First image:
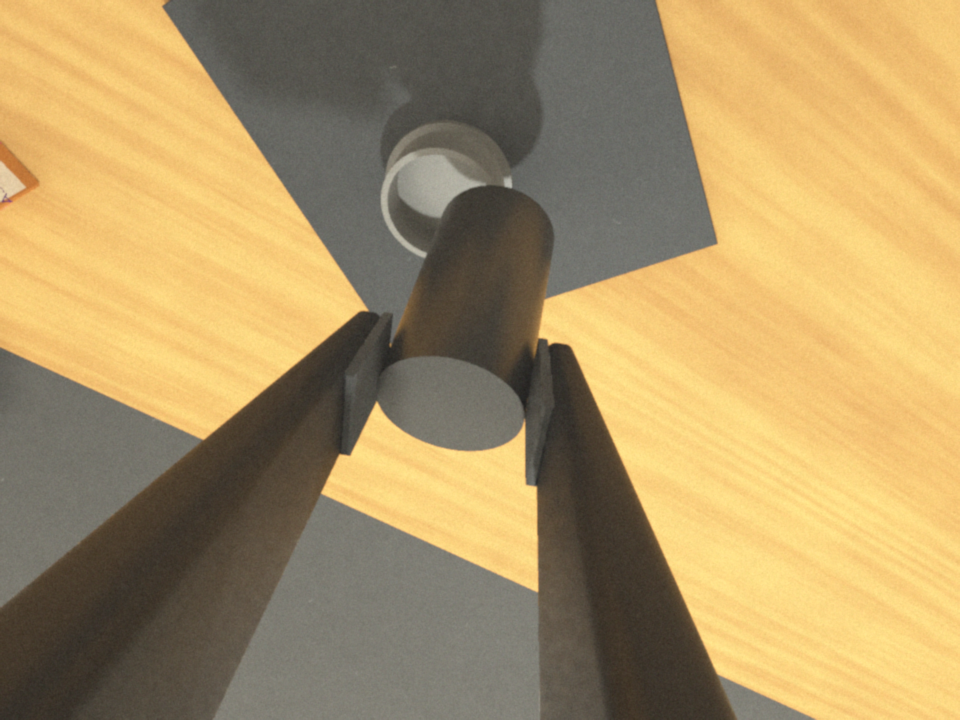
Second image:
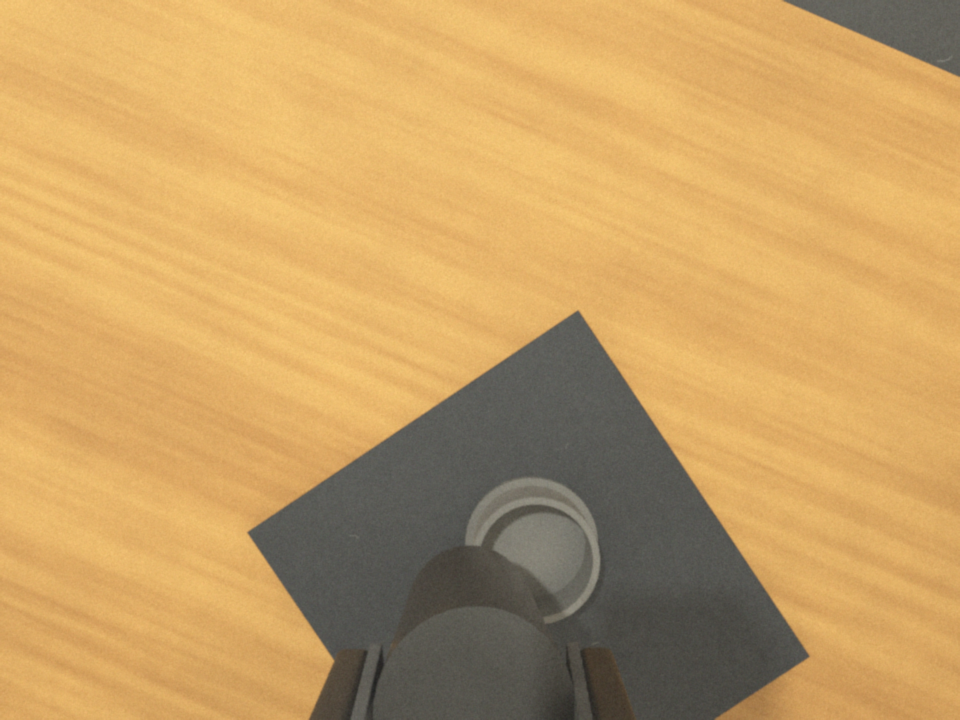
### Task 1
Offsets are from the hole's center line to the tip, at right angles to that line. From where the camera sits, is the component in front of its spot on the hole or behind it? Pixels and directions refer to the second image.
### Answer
behind

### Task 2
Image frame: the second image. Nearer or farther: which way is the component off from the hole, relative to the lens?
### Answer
Farther

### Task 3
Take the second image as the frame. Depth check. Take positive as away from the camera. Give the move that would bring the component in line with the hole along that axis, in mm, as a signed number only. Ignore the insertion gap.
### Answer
-3.0

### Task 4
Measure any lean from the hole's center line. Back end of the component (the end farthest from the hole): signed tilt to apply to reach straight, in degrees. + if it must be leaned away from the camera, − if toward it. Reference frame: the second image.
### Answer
9°

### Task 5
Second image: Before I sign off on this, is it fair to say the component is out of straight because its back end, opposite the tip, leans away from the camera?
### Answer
No

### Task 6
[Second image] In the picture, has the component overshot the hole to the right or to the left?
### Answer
It has overshot to the left.

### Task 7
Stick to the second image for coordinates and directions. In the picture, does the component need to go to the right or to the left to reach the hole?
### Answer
It needs to go to the right.

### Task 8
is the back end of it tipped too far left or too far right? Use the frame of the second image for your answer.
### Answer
right
